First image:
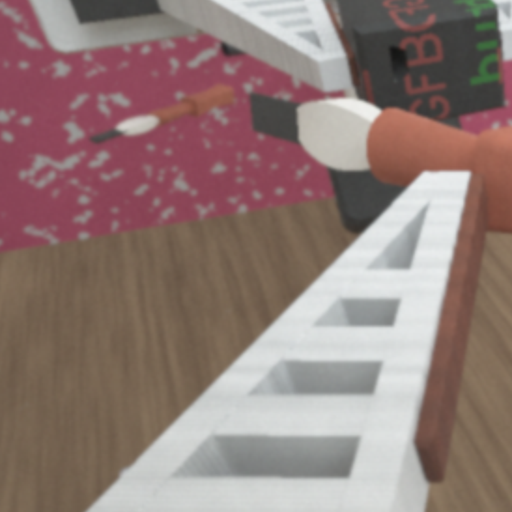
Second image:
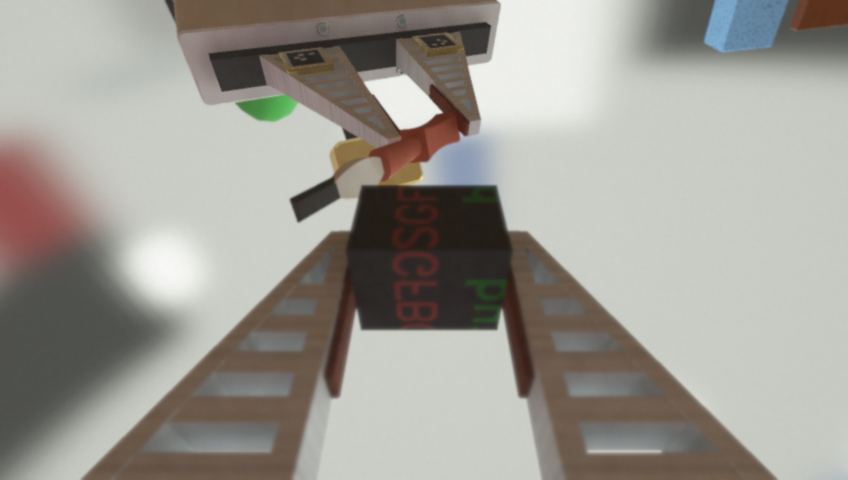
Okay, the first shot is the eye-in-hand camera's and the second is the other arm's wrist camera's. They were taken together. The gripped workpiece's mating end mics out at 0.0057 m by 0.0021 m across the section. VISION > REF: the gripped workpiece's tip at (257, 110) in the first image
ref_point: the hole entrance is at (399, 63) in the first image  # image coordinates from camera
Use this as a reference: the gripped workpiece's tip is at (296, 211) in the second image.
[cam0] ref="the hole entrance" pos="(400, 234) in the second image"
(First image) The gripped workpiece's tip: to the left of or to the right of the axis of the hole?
Left
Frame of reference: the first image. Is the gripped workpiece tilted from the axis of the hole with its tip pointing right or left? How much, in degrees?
Left, 29°
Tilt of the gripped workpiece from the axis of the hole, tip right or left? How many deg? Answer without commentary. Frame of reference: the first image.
Left, 29°
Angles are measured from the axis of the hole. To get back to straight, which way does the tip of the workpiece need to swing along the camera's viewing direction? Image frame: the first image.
Toward the camera
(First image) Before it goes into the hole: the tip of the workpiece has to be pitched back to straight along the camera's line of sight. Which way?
Toward the lens
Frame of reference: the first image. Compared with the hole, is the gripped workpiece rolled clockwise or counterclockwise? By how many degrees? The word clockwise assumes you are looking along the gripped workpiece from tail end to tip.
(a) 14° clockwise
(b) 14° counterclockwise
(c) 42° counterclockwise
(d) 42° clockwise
a
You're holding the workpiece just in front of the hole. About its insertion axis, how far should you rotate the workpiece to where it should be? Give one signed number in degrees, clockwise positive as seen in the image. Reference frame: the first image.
-14°
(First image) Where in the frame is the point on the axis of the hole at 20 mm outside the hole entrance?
(431, 114)
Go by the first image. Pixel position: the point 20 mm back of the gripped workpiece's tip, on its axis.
(339, 132)
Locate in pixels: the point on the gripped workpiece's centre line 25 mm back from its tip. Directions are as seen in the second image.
(366, 172)
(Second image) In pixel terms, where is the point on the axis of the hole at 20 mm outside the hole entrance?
(405, 180)
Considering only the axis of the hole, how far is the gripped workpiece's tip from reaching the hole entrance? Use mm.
6.5 mm
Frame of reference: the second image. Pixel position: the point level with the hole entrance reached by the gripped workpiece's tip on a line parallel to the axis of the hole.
(287, 231)
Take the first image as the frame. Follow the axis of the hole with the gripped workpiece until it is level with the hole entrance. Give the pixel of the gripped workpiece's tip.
(254, 92)
